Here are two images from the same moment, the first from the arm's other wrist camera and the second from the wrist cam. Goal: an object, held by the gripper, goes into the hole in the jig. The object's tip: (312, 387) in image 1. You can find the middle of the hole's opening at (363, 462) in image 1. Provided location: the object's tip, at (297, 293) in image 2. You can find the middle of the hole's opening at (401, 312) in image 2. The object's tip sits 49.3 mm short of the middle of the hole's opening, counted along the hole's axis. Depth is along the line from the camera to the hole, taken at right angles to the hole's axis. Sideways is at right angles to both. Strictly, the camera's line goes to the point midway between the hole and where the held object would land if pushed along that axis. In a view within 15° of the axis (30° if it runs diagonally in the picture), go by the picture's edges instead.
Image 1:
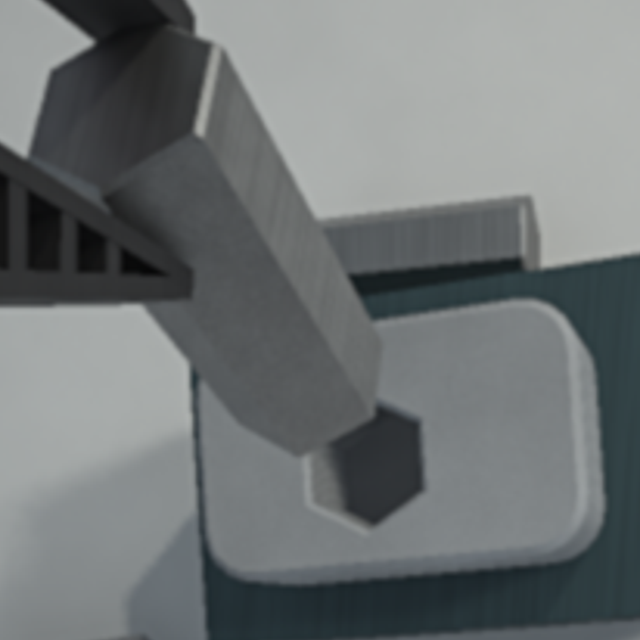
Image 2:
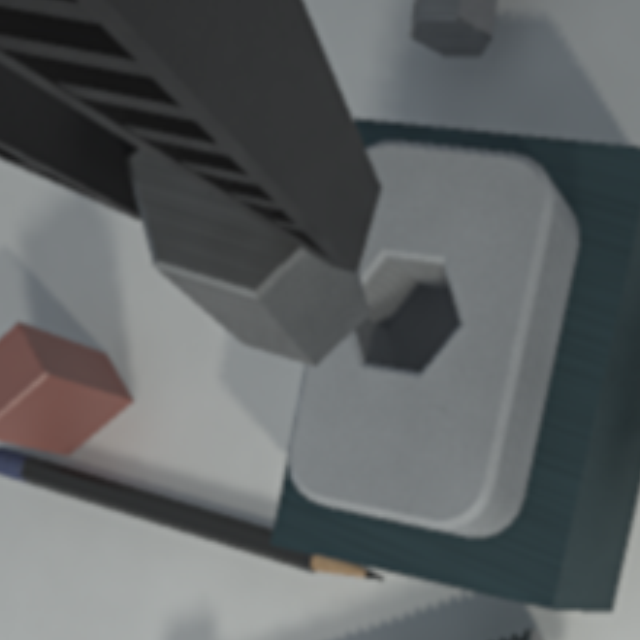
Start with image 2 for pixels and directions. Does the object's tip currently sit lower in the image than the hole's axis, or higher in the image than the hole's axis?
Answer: Lower

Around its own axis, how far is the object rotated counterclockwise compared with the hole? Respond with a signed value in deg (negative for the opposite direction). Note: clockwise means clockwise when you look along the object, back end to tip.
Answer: -5

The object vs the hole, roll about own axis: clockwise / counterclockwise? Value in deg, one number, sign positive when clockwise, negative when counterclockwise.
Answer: 5

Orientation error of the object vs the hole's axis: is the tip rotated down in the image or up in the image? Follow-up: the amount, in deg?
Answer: Up, 5°

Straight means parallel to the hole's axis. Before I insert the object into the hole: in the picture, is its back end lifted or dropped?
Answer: Dropped
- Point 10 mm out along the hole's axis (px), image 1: (345, 455)
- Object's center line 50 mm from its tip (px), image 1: (156, 154)
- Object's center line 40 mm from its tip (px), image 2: (256, 231)
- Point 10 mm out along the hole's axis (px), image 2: (382, 299)
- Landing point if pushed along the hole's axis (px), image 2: (409, 359)
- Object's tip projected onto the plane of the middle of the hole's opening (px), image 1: (407, 437)

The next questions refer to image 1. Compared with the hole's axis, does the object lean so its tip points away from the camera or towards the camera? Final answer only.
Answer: Towards

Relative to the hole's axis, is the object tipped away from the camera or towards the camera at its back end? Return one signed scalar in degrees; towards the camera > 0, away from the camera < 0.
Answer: -10
